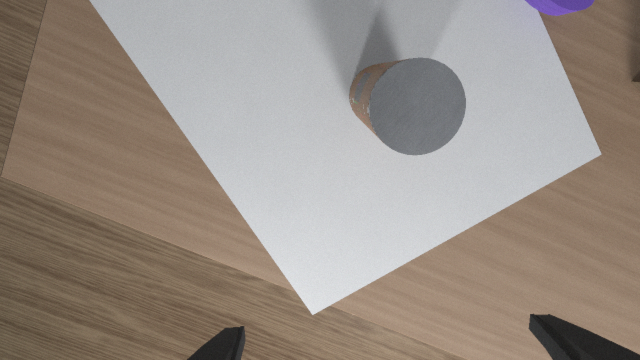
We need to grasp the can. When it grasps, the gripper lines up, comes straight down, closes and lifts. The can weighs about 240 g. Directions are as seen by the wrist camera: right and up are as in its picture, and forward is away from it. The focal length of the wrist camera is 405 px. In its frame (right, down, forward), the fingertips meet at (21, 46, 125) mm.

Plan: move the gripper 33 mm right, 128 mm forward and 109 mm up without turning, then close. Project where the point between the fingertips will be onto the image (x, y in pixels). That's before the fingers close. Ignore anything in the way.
(406, 79)

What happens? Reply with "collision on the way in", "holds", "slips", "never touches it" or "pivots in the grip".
holds

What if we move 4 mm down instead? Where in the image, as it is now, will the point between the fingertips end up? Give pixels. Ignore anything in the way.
(387, 339)

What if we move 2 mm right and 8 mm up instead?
(394, 302)

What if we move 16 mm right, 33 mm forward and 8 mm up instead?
(413, 276)

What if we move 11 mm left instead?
(351, 326)

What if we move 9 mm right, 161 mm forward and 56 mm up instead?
(362, 165)

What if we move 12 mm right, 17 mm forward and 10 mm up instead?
(414, 279)
